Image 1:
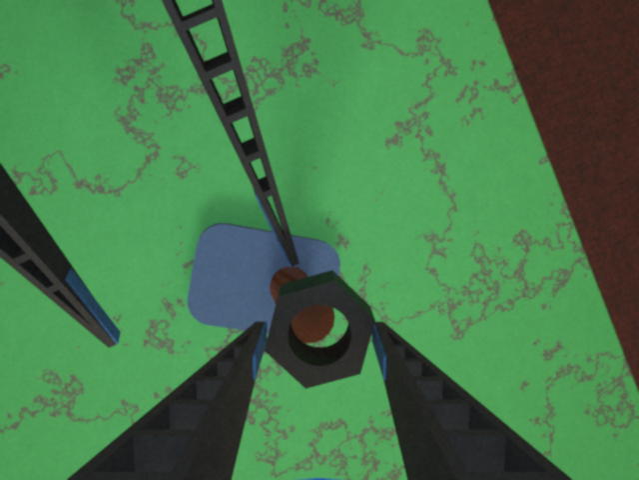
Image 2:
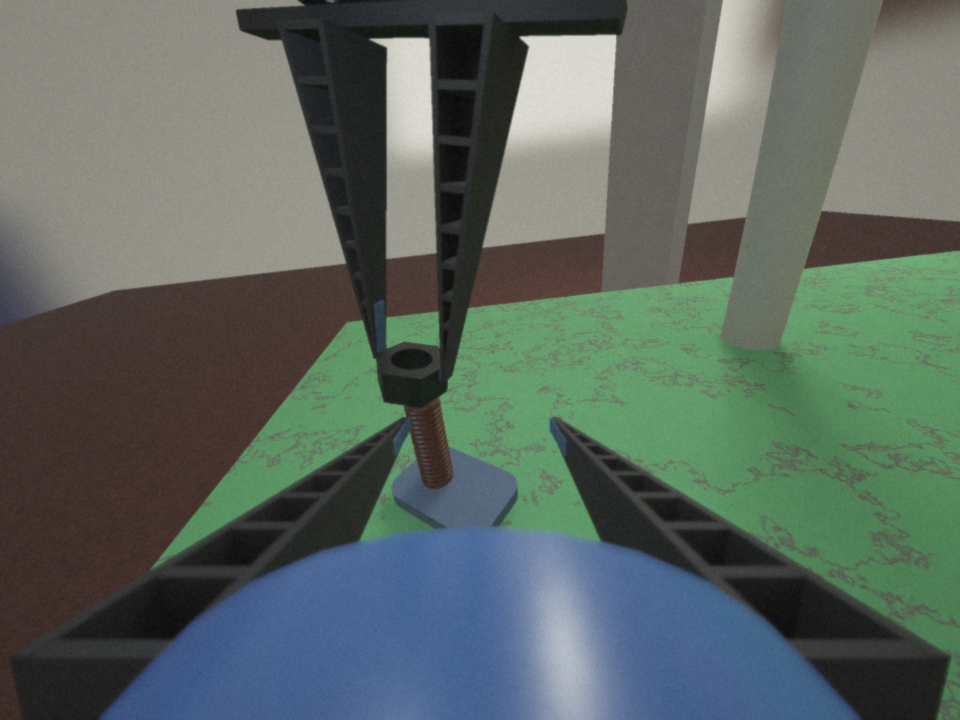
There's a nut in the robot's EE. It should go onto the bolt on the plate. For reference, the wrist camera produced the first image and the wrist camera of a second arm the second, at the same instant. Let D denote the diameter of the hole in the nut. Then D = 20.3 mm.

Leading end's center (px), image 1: [319, 319]
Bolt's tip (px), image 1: [309, 319]
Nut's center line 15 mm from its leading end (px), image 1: [319, 333]
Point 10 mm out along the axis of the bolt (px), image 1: [314, 327]
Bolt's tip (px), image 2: [421, 399]
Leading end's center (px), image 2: [412, 386]
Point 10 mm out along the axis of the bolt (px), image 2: [417, 383]
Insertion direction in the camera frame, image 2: [0.10, 0.88, 0.45]
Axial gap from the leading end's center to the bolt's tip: 9 mm
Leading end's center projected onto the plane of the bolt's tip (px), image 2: [415, 402]
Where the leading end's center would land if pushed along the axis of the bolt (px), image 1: [314, 312]
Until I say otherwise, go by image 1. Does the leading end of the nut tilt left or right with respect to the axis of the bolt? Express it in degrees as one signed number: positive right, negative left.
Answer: 11.0
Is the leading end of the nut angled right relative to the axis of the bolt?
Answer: Yes
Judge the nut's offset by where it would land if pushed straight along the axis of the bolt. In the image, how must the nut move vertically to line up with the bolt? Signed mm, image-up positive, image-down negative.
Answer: -3 mm
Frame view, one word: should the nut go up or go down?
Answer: down
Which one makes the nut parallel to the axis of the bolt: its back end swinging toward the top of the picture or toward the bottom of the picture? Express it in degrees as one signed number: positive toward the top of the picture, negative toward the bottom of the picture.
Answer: 0.7
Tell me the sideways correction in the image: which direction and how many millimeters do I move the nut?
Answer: Left, 2 mm
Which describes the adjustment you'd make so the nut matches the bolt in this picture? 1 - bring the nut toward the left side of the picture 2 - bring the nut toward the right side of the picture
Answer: 1
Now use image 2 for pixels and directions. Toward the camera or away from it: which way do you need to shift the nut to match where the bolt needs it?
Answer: Away
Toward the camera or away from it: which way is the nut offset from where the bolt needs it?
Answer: Toward
